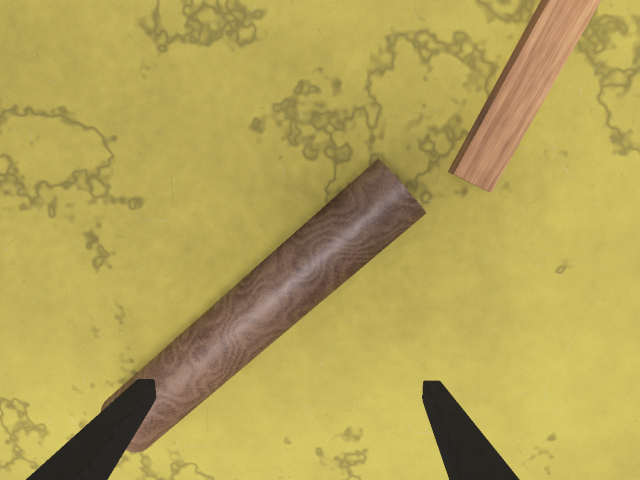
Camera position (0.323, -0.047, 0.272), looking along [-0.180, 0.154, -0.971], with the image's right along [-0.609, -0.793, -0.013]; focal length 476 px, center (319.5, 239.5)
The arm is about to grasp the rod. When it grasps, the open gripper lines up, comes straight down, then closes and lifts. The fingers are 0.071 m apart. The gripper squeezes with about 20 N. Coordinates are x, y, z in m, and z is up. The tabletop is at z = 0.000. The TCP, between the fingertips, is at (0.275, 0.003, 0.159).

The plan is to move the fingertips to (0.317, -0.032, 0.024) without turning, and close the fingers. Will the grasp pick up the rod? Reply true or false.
false

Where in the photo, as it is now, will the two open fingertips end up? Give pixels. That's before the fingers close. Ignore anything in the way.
(241, 151) and (379, 151)
